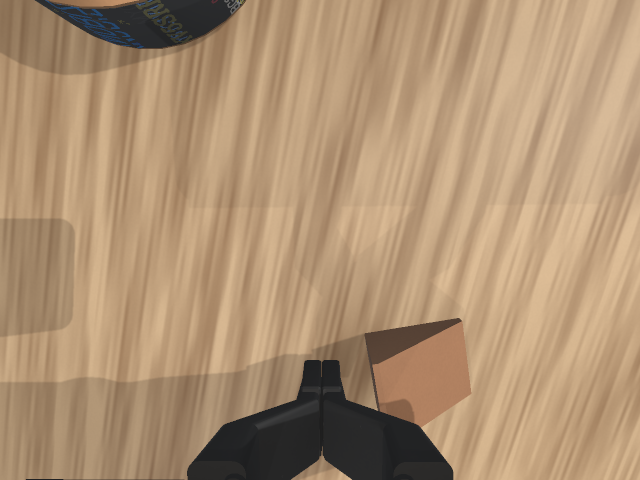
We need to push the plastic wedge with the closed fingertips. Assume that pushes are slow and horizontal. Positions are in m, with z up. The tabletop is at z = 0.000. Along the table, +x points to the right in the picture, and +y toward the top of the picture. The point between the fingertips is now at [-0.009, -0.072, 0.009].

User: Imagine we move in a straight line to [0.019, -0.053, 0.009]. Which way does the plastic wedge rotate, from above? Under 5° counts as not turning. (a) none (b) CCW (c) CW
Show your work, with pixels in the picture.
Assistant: The push goes from [322, 390] to [402, 343].
In the picture, it goes mostly right.
The center of mass is at [409, 375].
The push's line passes above the center of mass.
Pushing right, above the center of mass, turns it clockwise.
Answer: c

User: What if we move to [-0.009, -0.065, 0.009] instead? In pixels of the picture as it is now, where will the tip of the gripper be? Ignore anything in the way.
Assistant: [322, 373]
